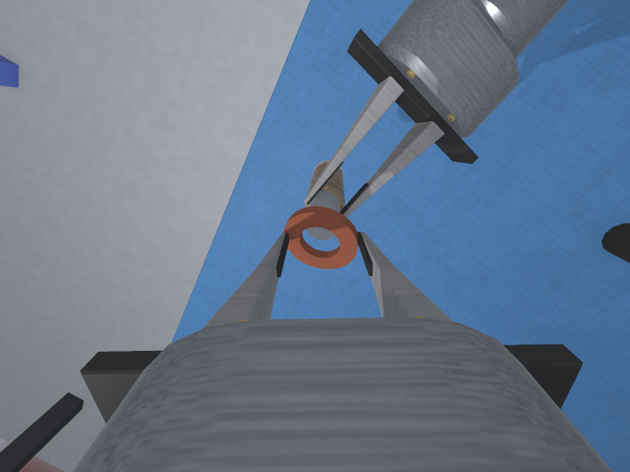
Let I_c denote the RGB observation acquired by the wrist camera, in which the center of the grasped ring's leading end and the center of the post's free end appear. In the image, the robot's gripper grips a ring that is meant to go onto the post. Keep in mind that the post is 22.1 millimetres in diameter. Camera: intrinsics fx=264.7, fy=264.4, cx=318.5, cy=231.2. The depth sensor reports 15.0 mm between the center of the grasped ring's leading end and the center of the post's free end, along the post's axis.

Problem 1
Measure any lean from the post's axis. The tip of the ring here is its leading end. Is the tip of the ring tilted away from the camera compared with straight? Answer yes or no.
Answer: no
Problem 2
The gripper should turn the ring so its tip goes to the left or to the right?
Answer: So the tip goes to the left.
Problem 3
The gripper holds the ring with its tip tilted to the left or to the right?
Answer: The tip is tilted to the right.
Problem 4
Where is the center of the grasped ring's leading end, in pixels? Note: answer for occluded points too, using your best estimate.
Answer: [321, 236]
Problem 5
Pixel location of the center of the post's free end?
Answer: [322, 224]
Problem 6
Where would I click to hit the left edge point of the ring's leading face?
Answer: [286, 228]
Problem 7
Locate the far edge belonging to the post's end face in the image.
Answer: [321, 240]
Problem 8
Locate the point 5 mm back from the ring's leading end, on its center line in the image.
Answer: [319, 242]
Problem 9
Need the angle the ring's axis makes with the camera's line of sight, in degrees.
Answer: 43.7°
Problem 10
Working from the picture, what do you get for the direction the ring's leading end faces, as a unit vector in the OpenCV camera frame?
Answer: [0.24, -0.64, 0.73]
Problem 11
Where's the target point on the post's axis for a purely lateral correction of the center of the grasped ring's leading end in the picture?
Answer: [321, 236]
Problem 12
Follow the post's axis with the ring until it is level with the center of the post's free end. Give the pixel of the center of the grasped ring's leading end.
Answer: [323, 225]
